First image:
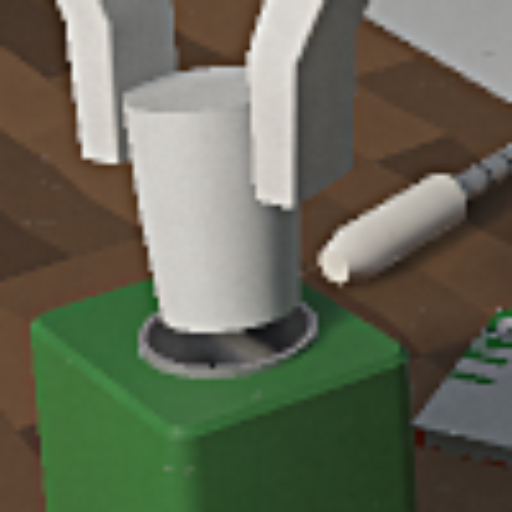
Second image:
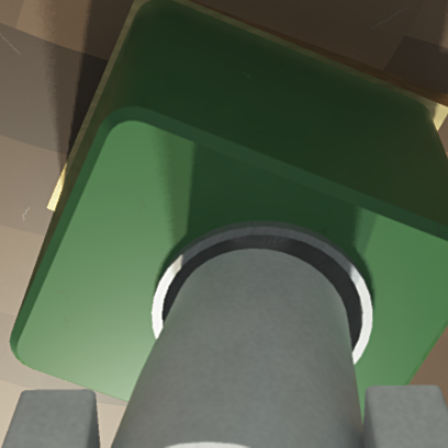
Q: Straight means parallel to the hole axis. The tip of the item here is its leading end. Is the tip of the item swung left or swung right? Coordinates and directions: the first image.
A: It's swung right.

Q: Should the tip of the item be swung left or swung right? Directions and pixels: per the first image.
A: It should be swung left.

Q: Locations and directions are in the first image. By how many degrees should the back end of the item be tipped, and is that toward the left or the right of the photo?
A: 2°, toward the right.

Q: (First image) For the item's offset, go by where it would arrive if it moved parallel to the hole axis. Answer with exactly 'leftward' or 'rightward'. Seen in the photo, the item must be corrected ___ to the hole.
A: leftward

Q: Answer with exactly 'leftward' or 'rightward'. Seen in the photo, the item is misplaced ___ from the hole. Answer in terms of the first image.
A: rightward

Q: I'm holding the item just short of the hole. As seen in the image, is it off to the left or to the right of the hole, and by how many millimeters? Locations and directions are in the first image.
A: To the right, 1 mm

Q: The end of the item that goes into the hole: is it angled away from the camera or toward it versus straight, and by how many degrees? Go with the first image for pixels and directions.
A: Toward the camera, 7°

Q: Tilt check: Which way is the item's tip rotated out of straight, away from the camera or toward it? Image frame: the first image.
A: The tip is rotated 7° toward the camera.

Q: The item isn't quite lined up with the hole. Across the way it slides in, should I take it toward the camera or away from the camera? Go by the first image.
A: toward
